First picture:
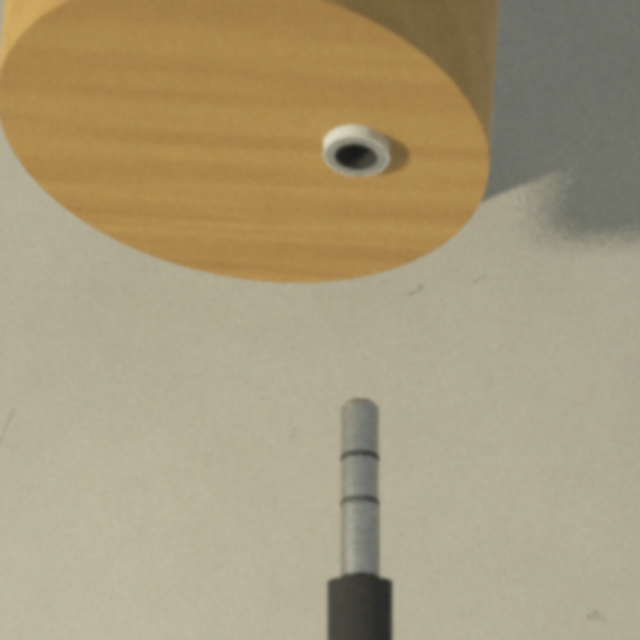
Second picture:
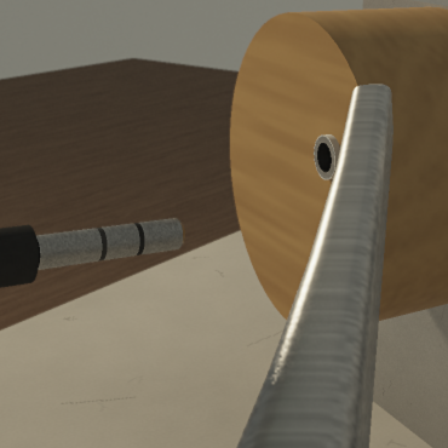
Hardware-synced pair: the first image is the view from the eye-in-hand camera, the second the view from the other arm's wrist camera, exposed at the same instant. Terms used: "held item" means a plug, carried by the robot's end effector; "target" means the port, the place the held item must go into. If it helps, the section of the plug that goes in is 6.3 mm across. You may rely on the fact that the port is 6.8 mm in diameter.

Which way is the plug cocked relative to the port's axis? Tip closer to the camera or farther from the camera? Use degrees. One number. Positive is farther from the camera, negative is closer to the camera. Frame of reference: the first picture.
+3
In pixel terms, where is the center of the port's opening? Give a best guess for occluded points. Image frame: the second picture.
[324, 157]
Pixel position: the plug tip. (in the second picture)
[180, 233]
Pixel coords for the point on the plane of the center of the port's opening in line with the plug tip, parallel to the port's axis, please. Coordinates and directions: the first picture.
[373, 198]
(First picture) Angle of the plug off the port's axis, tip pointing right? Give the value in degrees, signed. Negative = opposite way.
-4
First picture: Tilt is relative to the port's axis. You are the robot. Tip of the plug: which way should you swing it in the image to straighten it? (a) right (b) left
a
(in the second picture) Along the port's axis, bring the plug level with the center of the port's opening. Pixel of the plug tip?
[329, 207]
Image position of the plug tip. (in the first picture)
[359, 403]
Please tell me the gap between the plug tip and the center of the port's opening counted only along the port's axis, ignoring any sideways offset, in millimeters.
34.8 mm
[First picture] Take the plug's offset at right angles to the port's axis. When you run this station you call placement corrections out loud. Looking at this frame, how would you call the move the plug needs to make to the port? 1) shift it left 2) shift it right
1
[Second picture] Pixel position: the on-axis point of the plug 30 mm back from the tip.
[29, 253]
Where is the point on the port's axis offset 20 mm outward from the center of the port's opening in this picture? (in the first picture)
[347, 282]
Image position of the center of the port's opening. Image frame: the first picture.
[356, 156]
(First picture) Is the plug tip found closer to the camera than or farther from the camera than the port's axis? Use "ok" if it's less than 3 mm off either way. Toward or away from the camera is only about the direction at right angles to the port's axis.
Farther
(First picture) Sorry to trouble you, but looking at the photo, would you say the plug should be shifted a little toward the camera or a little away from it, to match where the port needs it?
toward
